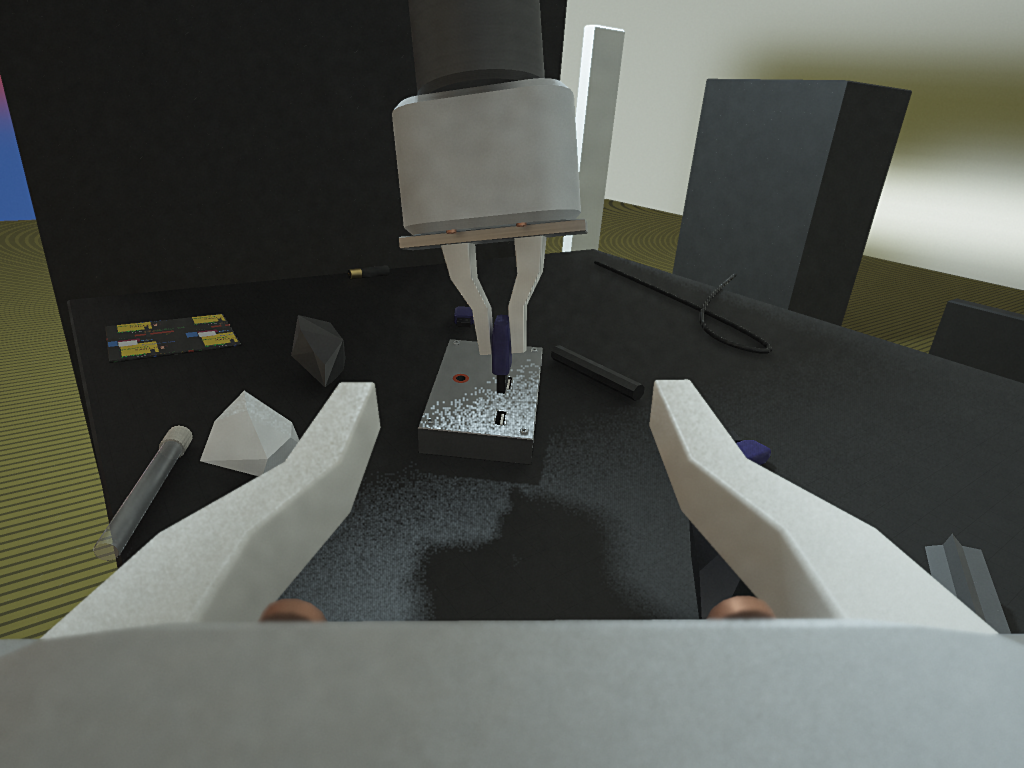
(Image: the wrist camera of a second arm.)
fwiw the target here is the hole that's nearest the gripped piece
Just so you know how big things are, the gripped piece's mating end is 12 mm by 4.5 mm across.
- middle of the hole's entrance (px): (500, 417)
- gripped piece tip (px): (502, 388)
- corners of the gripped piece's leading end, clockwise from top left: (499, 382), (507, 383), (504, 394), (496, 393)
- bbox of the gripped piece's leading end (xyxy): [496, 382, 507, 394]
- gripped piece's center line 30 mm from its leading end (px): (502, 337)
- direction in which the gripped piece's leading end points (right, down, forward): [-0.01, 0.88, 0.48]
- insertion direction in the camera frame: [-0.05, 0.83, 0.56]
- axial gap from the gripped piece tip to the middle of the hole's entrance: 19.2 mm
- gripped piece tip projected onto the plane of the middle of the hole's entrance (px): (500, 416)
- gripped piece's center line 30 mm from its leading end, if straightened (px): (504, 339)

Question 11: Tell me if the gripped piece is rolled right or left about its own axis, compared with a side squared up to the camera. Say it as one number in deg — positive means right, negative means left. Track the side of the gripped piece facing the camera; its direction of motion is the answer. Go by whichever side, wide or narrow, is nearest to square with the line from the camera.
-8

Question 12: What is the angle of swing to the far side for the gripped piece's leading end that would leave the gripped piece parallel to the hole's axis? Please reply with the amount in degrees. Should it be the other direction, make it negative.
6

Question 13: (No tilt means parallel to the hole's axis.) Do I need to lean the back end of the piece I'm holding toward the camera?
Yes.

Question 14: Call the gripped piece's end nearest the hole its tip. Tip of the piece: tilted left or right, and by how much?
Right by 2°

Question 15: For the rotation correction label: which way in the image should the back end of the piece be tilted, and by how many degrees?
Right, 2°
